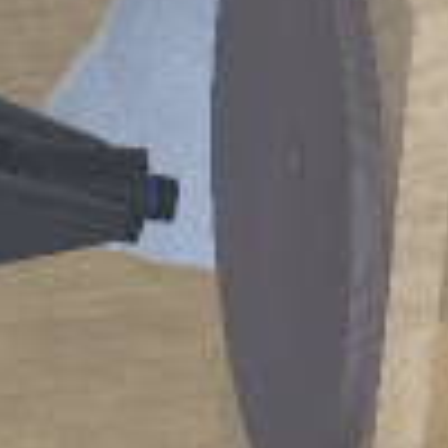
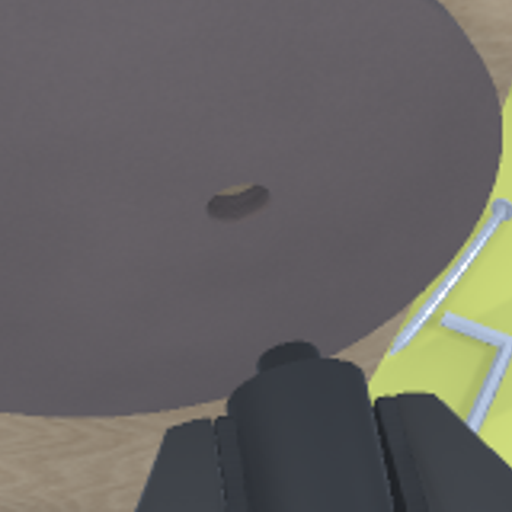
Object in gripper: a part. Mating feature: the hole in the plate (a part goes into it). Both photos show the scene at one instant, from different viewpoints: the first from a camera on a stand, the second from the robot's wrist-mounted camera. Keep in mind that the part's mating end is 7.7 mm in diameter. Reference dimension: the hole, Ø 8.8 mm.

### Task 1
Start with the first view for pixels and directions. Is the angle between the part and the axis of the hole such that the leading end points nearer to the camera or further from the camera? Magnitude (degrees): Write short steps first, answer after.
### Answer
If it were straight, the part would be seen about 79° from end-on
It's seen about 79° from end-on
Its tail end leans 79 - 79 = 0°
=> 0 degrees
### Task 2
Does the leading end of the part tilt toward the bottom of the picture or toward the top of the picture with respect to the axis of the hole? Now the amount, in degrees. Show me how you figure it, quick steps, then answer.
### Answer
Leading end at [173, 200]
10 mm back along its center line: [114, 193]
If it were straight, that would be at [114, 202]
The difference has a component of 8.6 px toward the top of the picture
At about 6.11 px/mm, that's 8.6 / 6.11 = 1.4 mm
Its tail end leans asin(1.4 / 10) = 8° that way, so its leading end points toward the bottom of the picture
=> Down, 8 degrees
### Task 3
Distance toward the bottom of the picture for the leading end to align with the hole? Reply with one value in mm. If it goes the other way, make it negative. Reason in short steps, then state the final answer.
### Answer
Leading end at [173, 200], hole at [297, 159]
Gap along the axis ≈ 21.3 mm
Pushed straight in, it lands at [299, 195]
Its miss has a component of 36.9 px toward the bottom of the picture
Scale that way ≈ 6.03 px/mm
Offset = 36.9 / 6.03 = 6.1 mm
=> -6.1
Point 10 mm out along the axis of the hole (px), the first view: [238, 160]
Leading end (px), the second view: [287, 358]
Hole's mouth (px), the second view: [239, 205]
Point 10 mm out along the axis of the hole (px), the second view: [254, 265]
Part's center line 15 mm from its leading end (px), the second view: [310, 460]
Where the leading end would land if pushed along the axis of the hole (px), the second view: [254, 227]
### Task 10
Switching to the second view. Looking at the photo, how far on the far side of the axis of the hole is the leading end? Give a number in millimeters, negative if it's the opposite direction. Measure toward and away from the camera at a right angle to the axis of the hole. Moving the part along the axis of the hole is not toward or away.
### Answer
6.0
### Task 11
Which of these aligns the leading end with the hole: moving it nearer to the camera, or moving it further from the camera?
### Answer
Nearer
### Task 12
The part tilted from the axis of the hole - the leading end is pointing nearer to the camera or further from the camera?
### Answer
Further
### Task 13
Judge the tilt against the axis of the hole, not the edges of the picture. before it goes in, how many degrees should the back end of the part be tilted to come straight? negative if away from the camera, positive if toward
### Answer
-8°
